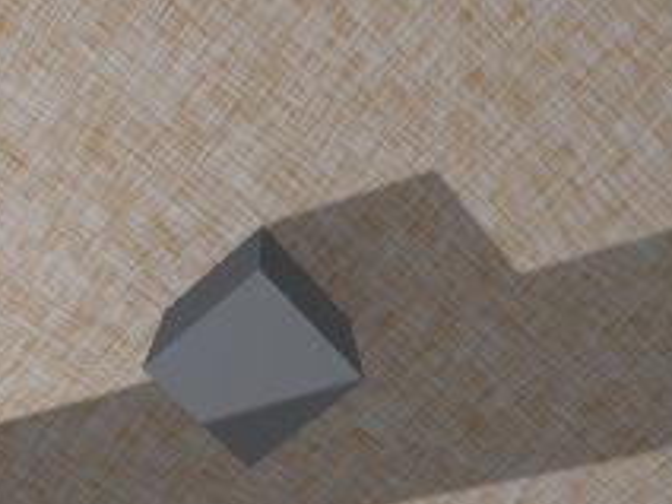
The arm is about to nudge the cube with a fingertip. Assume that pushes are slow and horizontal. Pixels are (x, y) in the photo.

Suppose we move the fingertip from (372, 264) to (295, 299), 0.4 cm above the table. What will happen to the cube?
It slides along with almost no turn.
